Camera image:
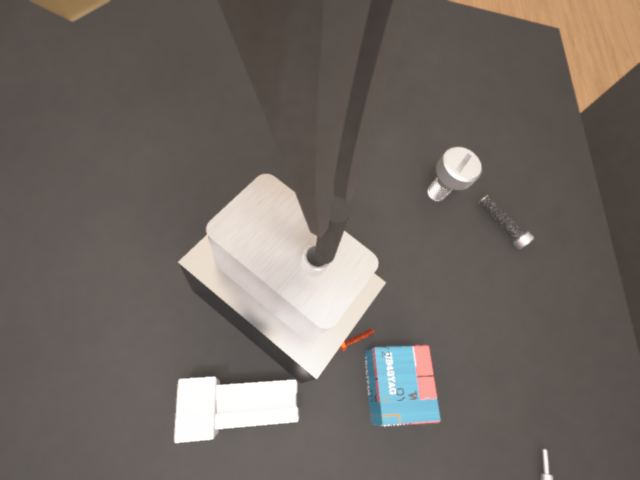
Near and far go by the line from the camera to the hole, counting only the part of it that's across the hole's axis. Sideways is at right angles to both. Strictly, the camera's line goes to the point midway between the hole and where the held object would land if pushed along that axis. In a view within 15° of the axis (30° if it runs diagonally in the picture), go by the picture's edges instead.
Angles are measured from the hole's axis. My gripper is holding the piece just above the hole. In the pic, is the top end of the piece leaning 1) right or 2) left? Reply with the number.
2
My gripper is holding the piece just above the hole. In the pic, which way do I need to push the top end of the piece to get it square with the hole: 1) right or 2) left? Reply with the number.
1
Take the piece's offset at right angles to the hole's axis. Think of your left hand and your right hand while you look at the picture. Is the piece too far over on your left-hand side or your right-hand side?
It's too far over on the right-hand side.
